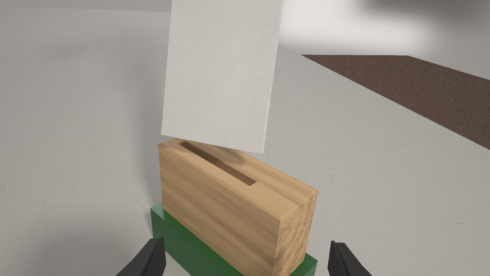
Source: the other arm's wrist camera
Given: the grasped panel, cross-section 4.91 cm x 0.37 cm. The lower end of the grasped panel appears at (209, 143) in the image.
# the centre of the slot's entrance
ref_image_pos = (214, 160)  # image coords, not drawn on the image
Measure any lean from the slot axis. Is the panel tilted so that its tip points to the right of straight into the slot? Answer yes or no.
no

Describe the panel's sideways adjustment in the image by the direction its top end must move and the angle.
Left, 5°
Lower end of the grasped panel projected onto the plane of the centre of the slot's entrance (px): (209, 168)

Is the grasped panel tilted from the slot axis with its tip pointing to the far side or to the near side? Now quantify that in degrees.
Near side, 18°

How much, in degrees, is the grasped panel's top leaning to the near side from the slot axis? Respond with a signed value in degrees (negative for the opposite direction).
-18
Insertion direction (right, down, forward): [-0.06, 0.89, 0.45]

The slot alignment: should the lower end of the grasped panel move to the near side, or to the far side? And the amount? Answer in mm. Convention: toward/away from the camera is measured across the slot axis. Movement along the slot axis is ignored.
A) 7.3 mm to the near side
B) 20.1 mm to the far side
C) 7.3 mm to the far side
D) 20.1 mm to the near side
C

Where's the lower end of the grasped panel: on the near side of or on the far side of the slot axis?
Near side
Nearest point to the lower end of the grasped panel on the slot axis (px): (214, 136)

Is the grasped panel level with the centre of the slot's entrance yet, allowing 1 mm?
No
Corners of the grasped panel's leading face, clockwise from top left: (161, 135), (165, 134), (263, 153), (260, 154)
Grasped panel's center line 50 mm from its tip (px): (222, 26)

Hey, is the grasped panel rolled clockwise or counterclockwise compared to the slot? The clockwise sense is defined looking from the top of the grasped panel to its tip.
Counterclockwise

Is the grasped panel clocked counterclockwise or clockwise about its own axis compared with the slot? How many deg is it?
Counterclockwise, 19°
